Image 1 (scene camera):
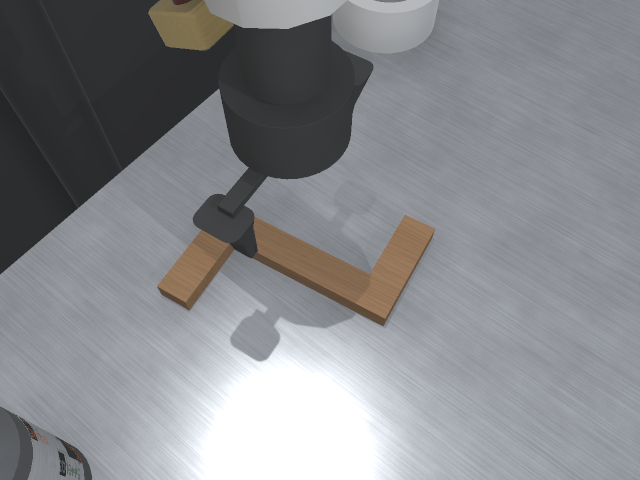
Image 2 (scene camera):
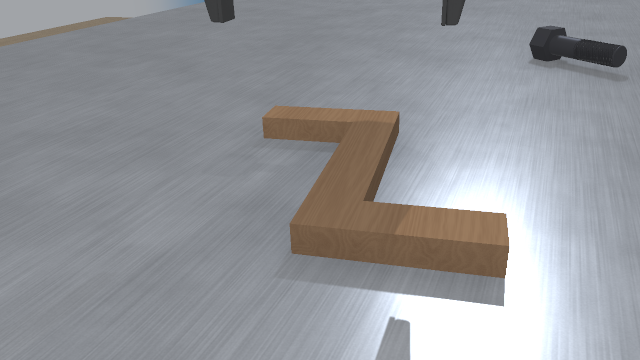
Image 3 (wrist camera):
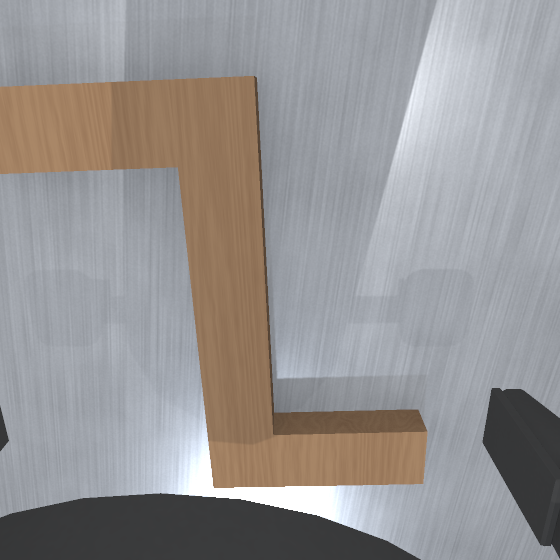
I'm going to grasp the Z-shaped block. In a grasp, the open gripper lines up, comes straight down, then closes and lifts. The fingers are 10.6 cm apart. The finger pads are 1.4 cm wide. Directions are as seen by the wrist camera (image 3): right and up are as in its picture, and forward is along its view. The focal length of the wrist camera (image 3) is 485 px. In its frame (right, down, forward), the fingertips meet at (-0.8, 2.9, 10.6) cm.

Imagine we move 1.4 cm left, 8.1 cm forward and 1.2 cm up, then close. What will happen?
It's held firmly, and lifts cleanly.

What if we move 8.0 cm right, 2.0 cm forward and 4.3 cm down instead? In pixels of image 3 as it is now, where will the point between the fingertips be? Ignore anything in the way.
(553, 559)

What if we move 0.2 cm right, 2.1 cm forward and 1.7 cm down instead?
(255, 457)

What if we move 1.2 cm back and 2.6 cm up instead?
(238, 299)

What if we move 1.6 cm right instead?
(317, 414)
